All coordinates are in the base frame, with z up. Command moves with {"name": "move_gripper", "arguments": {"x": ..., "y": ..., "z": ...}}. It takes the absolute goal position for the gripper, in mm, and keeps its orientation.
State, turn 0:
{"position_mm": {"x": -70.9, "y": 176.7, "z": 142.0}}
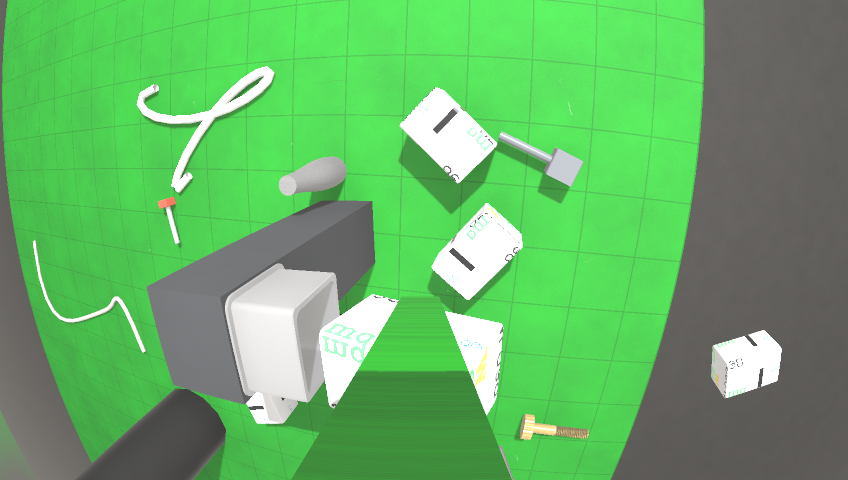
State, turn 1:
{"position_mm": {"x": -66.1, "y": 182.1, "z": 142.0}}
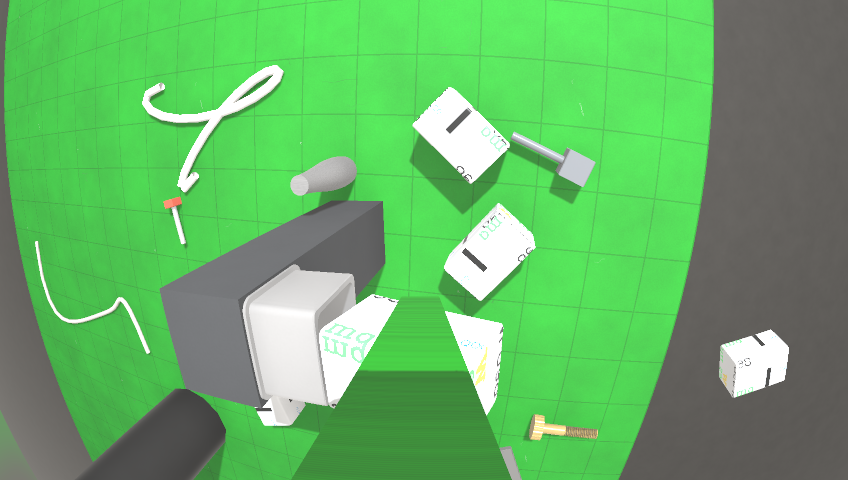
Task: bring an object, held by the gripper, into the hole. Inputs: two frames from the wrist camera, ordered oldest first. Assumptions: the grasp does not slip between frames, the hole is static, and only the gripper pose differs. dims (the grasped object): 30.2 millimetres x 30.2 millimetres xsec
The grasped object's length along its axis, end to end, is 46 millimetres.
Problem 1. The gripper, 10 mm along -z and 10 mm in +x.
{"name": "move_gripper", "arguments": {"x": -56.1, "y": 182.1, "z": 132.0}}
